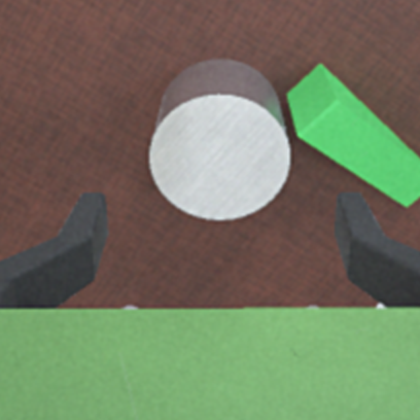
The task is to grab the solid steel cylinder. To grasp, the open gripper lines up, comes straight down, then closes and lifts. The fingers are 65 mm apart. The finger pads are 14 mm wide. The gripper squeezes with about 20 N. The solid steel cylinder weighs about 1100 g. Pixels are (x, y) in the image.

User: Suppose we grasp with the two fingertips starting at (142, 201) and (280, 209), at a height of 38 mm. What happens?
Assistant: It slips out as the fingers close.
